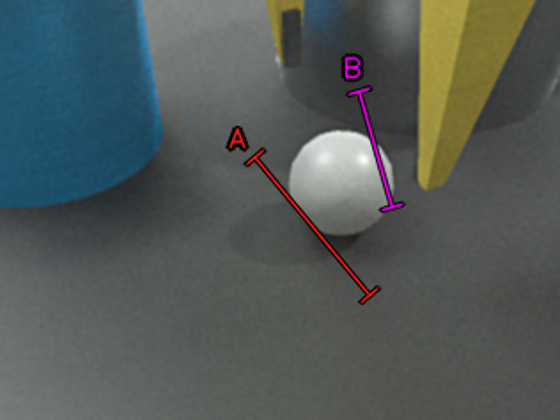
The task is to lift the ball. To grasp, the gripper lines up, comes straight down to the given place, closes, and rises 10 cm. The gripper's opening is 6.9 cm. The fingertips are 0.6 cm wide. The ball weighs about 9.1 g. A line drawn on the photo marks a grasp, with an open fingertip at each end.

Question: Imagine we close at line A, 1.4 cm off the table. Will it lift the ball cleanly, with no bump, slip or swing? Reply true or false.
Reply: false
